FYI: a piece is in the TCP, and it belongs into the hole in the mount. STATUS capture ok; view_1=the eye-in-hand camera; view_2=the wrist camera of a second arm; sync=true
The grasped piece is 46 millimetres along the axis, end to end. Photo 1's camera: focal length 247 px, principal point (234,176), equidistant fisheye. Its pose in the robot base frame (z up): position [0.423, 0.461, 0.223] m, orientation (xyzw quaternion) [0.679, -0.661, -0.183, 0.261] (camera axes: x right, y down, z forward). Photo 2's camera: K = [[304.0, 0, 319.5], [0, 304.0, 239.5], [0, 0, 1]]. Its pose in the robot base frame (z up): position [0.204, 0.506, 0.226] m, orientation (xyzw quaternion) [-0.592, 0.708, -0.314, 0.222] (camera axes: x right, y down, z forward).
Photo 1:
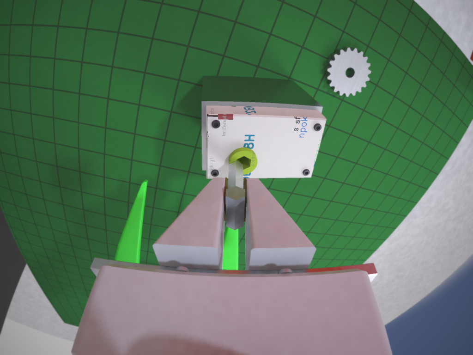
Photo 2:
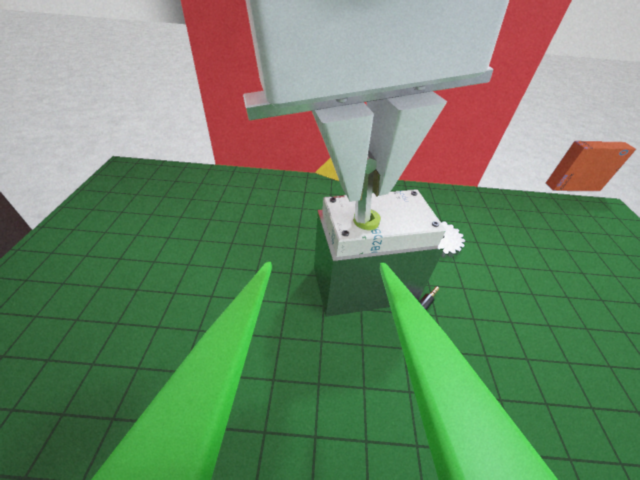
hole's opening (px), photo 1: (243,163)
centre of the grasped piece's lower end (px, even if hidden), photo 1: (235,167)
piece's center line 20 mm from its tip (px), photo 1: (235,187)
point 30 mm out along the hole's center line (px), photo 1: (250,195)
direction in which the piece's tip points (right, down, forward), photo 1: [0.01, -0.59, 0.81]
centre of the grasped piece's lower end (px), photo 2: (362,219)
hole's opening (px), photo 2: (367,216)
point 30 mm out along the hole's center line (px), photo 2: (376,176)
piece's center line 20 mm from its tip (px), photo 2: (363,193)
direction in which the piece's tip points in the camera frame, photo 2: [0.05, 0.69, 0.72]
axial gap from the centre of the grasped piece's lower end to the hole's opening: 0.1 cm
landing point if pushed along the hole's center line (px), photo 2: (362,219)
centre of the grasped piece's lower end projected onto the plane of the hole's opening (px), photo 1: (235,166)
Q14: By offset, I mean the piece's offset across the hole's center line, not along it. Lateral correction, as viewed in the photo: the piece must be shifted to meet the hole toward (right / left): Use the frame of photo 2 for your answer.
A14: Right
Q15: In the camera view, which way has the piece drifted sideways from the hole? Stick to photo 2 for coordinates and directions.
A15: To the left
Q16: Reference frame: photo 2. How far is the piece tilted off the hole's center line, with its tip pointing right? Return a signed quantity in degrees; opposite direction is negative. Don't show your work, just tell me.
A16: 6
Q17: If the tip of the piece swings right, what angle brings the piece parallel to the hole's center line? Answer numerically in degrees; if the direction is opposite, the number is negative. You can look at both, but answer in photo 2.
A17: -6
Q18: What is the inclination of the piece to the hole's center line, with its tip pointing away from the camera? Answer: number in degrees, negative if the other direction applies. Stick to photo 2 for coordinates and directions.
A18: 3
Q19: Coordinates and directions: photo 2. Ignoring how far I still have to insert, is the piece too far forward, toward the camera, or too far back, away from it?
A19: It's too far forward.
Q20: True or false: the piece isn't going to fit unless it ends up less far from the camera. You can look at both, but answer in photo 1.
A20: True
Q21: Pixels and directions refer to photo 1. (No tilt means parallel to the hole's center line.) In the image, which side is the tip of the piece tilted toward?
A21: Right
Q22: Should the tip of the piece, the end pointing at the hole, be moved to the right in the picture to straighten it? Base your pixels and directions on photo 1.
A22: No
